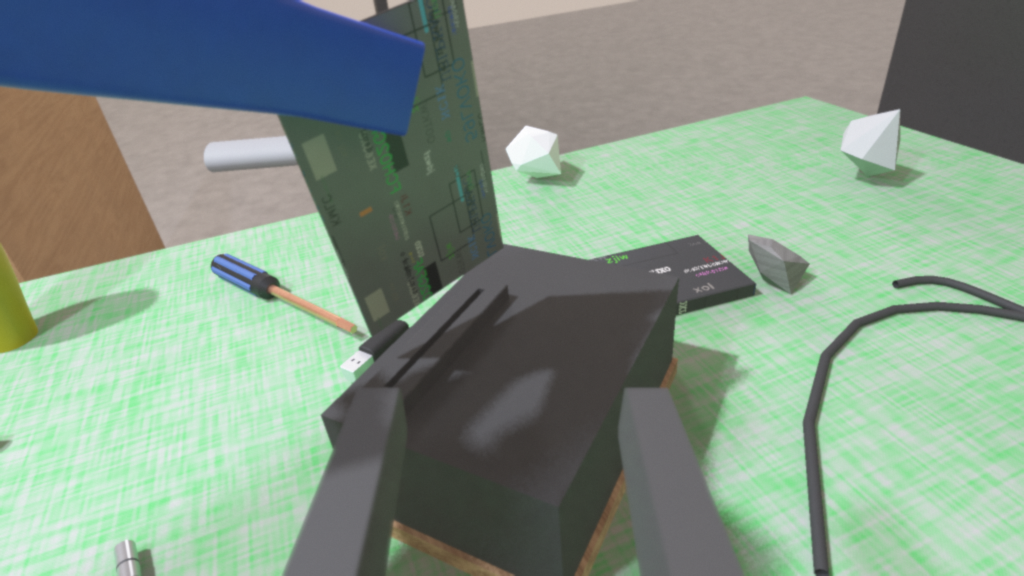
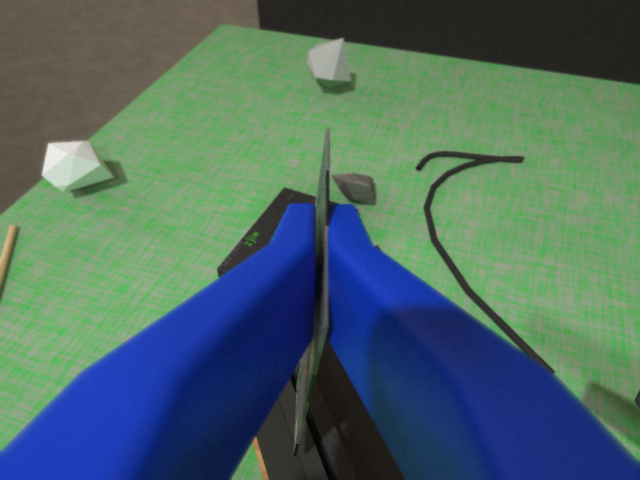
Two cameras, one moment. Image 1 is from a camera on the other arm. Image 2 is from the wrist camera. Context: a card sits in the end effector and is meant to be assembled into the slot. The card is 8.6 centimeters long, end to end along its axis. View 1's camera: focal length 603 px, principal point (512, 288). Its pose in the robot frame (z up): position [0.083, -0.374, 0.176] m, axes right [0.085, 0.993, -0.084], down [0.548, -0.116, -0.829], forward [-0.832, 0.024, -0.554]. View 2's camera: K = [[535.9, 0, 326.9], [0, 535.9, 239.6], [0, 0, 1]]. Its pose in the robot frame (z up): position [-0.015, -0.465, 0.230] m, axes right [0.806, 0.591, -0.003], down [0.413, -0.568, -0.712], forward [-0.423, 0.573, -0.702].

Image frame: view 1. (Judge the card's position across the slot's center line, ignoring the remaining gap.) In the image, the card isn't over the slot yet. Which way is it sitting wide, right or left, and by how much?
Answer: Right, 3.2 mm
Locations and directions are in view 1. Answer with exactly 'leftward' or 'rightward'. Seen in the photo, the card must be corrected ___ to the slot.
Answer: leftward
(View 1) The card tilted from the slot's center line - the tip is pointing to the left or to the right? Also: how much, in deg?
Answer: 4.0° right
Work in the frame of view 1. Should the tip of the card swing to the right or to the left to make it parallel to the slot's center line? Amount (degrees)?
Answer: 4.0° left
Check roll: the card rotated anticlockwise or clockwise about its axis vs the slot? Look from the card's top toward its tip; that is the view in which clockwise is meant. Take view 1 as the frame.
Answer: Clockwise
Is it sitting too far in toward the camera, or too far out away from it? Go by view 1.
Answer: Too far out away from it
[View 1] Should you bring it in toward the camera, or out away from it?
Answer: In toward the camera
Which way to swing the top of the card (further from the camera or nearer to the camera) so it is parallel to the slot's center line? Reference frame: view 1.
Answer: Further
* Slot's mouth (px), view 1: (439, 333)
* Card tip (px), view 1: (441, 289)
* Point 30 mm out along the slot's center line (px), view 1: (424, 255)
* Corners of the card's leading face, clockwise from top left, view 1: (374, 333), (499, 249), (500, 250), (376, 334)
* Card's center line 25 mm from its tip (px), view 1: (424, 229)
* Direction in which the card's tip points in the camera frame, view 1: [0.11, 0.71, 0.70]
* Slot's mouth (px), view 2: (305, 406)
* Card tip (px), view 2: (298, 373)
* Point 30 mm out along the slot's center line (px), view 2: (301, 359)
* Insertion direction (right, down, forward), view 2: [0.00, 0.71, 0.70]
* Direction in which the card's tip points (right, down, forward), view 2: [-0.11, 0.60, 0.79]
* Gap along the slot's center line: 14.2 mm
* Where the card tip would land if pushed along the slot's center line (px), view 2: (300, 394)
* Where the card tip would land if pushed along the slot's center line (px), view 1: (447, 324)
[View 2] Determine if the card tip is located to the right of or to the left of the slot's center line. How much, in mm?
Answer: 1.5 mm left
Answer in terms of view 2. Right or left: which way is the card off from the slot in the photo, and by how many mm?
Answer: Left, 1.5 mm
